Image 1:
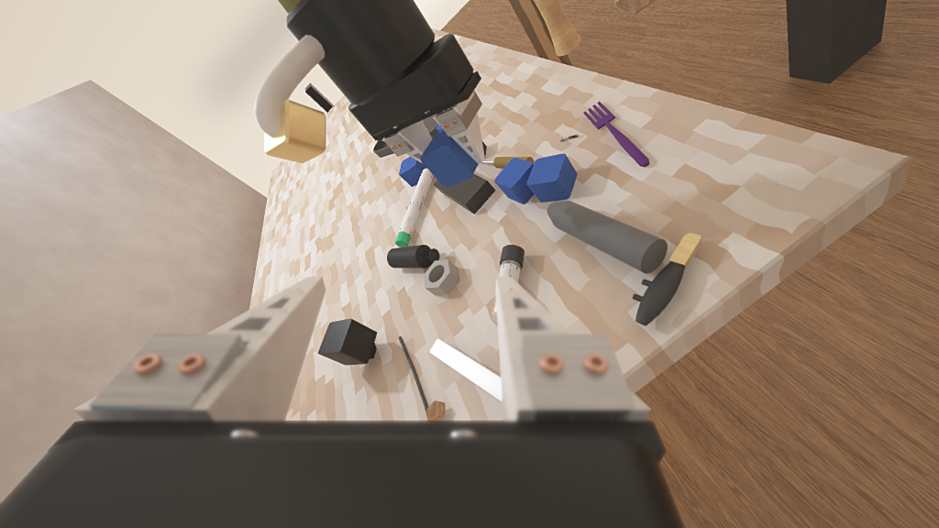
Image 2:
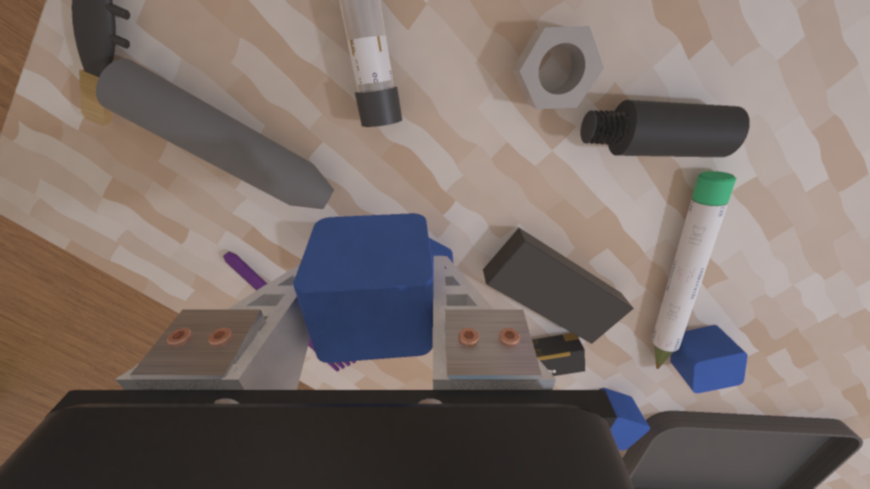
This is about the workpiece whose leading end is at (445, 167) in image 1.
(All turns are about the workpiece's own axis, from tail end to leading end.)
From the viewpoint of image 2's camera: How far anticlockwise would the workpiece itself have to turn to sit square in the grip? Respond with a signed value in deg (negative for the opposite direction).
-5
